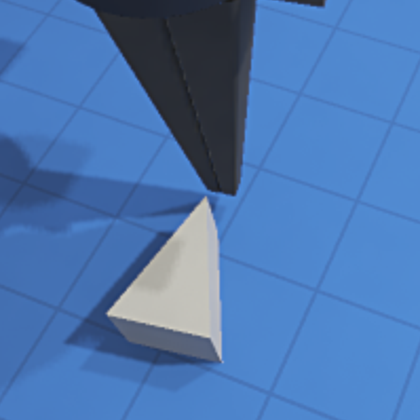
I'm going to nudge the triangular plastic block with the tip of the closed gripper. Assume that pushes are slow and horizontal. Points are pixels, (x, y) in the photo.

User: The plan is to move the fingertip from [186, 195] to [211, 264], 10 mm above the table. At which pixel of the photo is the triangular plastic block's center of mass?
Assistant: [183, 295]

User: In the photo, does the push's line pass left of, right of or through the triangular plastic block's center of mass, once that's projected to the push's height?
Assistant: Right of it

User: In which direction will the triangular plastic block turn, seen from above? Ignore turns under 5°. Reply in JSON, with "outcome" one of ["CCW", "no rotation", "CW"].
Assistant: {"outcome": "CW"}
